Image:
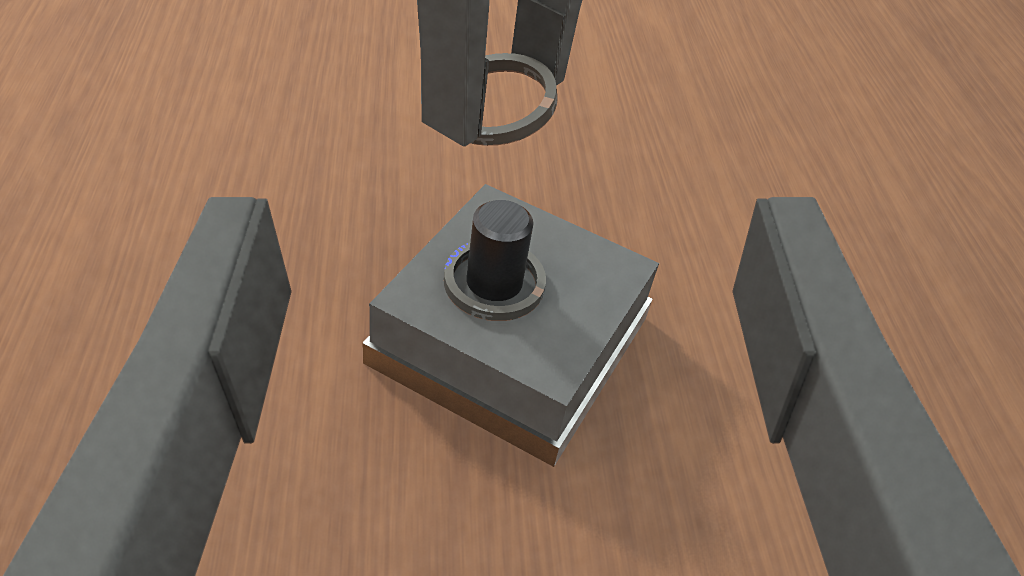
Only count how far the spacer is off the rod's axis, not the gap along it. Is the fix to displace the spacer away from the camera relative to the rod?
No
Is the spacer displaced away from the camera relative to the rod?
Yes
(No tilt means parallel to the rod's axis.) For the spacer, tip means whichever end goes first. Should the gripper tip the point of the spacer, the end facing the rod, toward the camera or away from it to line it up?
Toward the camera
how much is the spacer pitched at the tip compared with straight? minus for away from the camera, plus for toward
-7°
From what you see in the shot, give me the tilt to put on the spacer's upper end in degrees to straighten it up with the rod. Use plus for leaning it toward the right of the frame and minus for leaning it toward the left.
13°
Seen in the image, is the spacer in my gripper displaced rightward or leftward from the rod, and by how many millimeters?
Leftward, 7.7 mm
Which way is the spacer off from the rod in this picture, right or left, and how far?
Left, 7.7 mm
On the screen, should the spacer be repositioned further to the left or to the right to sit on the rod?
It should be repositioned further to the right.
